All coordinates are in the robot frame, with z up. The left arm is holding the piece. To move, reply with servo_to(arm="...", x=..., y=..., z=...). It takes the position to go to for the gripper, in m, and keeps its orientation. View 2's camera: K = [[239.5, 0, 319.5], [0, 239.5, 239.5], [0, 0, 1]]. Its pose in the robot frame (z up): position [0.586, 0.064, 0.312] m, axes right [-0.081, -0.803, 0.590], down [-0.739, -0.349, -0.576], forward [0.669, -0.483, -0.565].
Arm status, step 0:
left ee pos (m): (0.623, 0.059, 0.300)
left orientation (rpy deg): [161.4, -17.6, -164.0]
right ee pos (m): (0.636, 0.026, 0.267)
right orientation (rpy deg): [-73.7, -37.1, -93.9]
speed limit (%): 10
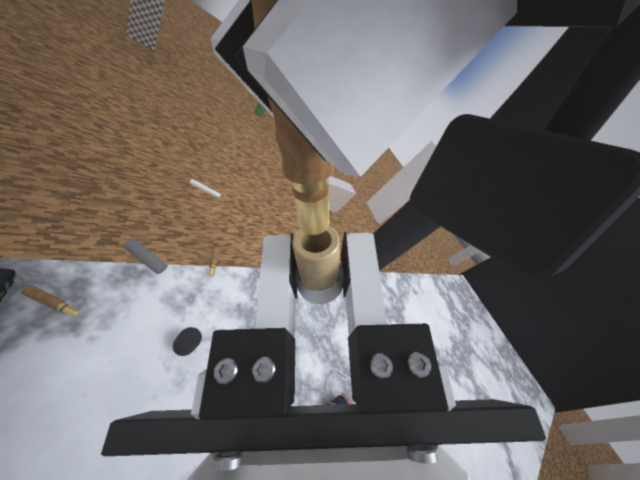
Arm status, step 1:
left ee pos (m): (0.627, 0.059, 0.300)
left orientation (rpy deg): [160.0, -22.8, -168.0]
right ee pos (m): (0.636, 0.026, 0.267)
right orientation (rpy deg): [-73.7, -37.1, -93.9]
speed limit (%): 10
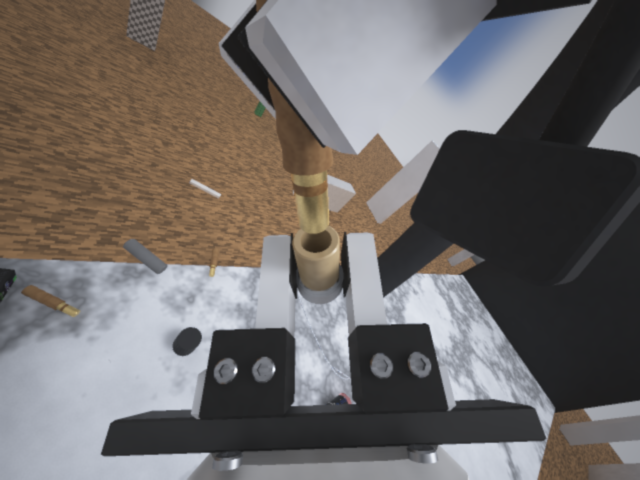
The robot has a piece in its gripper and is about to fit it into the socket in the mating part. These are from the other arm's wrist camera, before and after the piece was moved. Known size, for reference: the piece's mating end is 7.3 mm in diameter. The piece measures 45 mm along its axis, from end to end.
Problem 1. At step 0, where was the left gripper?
(0.623, 0.059, 0.300)
